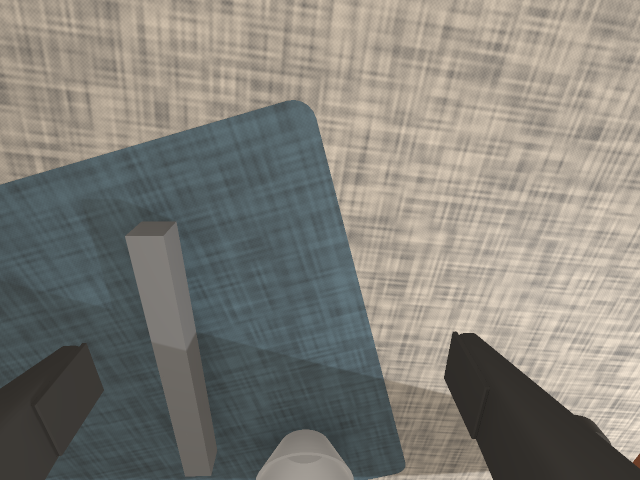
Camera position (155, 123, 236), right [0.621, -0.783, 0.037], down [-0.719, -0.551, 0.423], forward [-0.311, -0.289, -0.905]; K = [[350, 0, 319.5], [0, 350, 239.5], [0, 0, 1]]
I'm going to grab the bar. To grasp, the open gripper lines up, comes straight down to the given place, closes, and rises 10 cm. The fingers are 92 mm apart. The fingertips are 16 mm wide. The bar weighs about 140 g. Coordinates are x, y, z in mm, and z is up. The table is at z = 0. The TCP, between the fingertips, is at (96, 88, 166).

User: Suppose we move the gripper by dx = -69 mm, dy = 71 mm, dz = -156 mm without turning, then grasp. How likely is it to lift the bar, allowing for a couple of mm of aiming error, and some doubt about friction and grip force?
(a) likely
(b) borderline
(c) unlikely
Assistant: c

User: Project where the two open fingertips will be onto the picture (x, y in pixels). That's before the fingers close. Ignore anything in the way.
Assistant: (77, 205) and (216, 202)

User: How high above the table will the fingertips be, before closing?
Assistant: 10 mm

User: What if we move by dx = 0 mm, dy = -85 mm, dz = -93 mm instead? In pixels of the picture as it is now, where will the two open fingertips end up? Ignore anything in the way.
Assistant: (328, 310) and (487, 305)

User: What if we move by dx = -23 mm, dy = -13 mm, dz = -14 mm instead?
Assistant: (129, 395) and (409, 385)
